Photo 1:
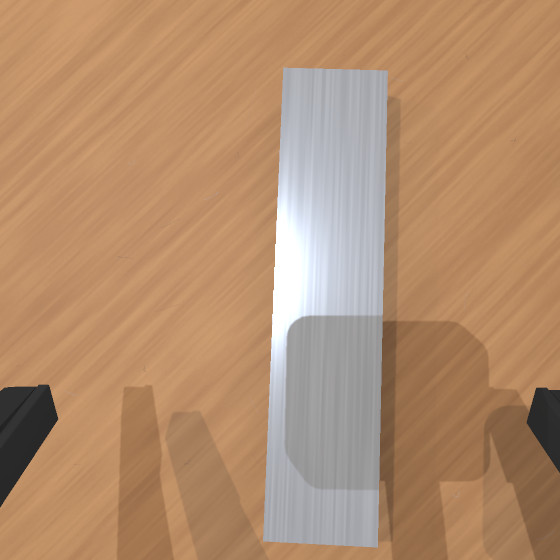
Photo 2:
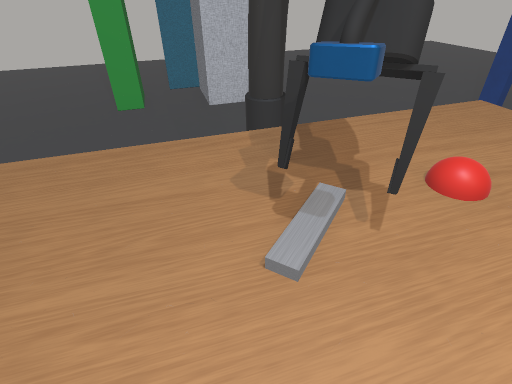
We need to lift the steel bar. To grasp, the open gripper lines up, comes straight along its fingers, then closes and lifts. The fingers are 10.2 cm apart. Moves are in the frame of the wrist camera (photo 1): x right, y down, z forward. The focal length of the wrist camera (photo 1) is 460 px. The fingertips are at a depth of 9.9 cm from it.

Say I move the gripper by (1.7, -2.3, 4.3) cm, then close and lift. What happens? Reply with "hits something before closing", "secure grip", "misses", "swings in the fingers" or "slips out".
secure grip

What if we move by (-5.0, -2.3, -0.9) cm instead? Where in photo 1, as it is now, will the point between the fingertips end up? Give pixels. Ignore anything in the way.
(35, 298)

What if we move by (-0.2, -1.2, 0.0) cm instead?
(280, 347)

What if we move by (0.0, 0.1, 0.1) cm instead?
(289, 404)
